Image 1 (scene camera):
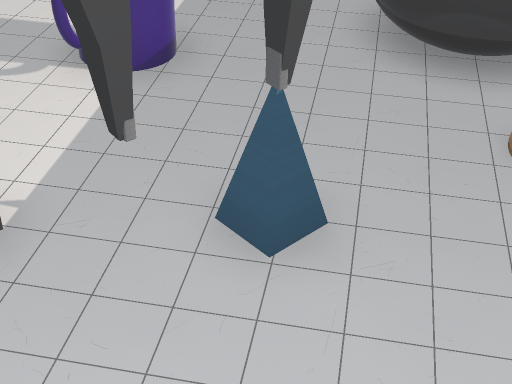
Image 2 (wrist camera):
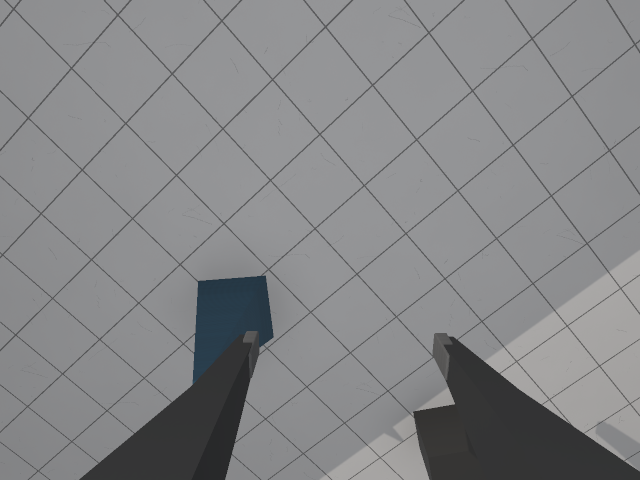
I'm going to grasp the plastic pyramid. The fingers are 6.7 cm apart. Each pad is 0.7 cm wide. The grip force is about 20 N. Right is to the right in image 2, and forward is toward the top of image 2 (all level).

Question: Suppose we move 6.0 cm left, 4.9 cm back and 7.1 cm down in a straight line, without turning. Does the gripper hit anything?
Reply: Yes
